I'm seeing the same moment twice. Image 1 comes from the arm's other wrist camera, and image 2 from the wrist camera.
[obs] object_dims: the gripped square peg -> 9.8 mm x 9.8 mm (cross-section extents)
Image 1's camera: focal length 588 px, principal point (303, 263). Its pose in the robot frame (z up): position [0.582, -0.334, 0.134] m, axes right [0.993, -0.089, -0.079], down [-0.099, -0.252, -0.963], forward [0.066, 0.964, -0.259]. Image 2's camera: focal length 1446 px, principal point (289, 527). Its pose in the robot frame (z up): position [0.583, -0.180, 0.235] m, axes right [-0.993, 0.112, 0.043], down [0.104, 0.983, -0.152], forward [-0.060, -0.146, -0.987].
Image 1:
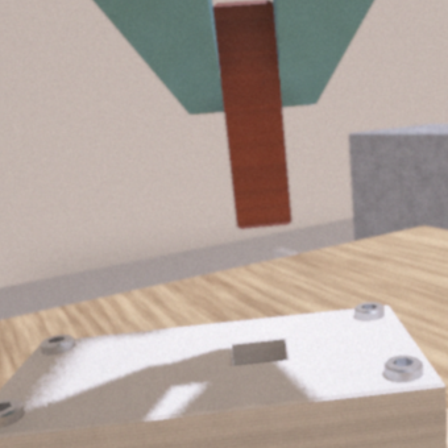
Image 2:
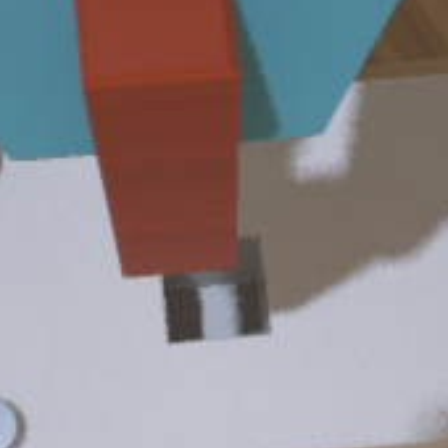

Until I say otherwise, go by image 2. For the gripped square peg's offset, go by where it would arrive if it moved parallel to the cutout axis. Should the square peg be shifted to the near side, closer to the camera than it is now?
No
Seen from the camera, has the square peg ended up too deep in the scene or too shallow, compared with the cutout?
Too shallow
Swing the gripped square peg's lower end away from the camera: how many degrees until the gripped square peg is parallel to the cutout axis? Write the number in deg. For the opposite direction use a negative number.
0
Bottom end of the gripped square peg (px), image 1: (264, 222)
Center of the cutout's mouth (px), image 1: (258, 351)
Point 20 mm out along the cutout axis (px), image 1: (248, 251)
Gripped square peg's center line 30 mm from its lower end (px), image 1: (247, 52)
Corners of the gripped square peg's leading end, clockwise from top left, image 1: (241, 220), (285, 216), (288, 224), (241, 229)
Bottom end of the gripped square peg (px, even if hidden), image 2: (174, 222)
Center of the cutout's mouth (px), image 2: (214, 287)
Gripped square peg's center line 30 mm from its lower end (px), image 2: (159, 61)
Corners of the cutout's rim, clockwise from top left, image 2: (158, 243), (260, 234), (271, 332), (168, 342)
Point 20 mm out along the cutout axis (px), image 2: (213, 218)
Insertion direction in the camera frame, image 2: [-0.04, 0.15, 0.99]
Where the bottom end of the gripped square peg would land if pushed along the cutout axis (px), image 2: (183, 307)
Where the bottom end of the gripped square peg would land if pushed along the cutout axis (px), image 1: (276, 345)
